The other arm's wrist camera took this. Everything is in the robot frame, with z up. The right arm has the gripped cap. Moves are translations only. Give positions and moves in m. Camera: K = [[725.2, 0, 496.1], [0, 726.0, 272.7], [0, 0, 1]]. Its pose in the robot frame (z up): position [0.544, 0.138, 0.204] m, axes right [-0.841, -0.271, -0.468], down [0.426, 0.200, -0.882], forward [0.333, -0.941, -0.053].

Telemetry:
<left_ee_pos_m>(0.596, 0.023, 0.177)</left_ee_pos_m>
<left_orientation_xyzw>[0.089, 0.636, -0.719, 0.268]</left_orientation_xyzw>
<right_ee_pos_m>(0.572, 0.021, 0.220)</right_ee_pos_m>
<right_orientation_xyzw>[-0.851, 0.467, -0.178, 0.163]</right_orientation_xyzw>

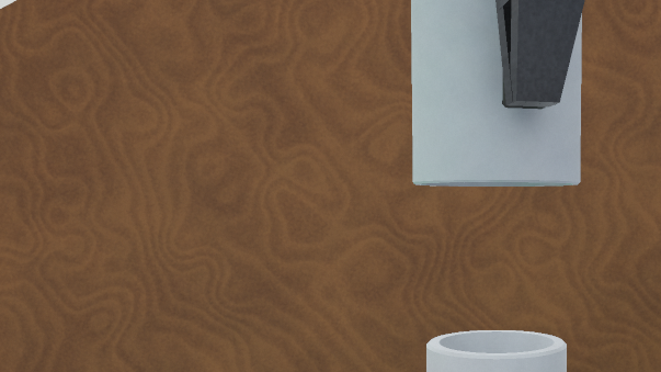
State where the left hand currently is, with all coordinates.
(0.596, 0.023, 0.177)

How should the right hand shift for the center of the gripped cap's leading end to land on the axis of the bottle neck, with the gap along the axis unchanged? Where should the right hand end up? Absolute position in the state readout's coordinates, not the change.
(0.572, 0.021, 0.220)

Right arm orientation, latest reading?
[-0.851, 0.467, -0.178, 0.163]

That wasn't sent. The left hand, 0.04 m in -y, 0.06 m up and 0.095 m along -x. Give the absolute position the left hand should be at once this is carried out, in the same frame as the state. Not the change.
(0.501, -0.017, 0.237)
